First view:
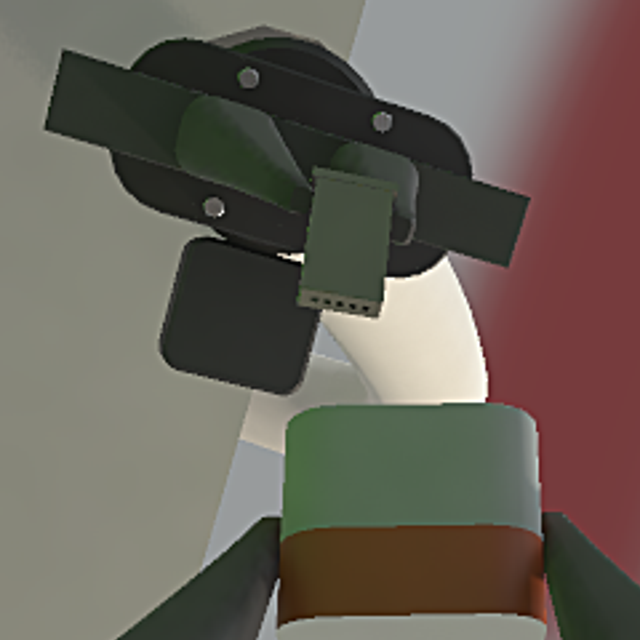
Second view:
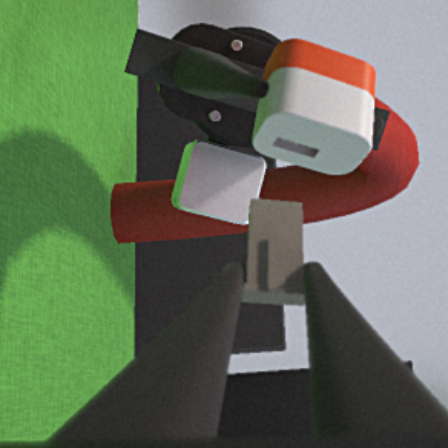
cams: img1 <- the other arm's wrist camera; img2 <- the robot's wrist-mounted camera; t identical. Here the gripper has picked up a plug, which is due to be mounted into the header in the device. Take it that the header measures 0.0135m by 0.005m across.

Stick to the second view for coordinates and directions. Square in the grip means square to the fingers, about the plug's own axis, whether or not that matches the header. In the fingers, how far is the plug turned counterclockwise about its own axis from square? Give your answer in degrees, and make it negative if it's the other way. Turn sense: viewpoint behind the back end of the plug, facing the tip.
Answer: -8
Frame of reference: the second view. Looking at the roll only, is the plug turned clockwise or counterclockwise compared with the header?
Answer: Counterclockwise
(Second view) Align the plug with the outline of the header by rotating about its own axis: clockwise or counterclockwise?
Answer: Clockwise
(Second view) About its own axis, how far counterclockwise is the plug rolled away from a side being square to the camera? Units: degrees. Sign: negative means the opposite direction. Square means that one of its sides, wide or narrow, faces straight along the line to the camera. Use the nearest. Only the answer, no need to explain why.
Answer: -7
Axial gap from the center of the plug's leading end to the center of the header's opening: 29.5 mm
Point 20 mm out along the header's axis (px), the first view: (385, 305)
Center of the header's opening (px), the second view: (296, 147)
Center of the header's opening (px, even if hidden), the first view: (384, 433)
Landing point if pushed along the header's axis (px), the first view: (334, 478)
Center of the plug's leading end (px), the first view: (340, 304)
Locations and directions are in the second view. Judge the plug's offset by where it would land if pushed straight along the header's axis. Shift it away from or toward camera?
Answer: Away
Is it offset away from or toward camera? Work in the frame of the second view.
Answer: Toward
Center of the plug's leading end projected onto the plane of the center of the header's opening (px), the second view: (288, 112)
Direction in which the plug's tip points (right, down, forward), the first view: [-0.01, 0.79, -0.61]
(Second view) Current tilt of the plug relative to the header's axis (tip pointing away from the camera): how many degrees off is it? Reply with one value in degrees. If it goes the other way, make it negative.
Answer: +10
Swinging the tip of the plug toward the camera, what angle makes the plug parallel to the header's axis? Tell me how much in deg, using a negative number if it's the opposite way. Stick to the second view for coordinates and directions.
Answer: +10
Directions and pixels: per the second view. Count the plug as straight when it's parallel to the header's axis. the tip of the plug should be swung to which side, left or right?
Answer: right
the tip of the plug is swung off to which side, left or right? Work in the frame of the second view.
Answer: left
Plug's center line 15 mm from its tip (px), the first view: (348, 236)
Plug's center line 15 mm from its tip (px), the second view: (274, 254)
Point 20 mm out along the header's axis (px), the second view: (288, 206)
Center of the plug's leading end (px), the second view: (275, 205)
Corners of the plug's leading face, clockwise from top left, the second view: (250, 197), (302, 201), (299, 212), (249, 208)
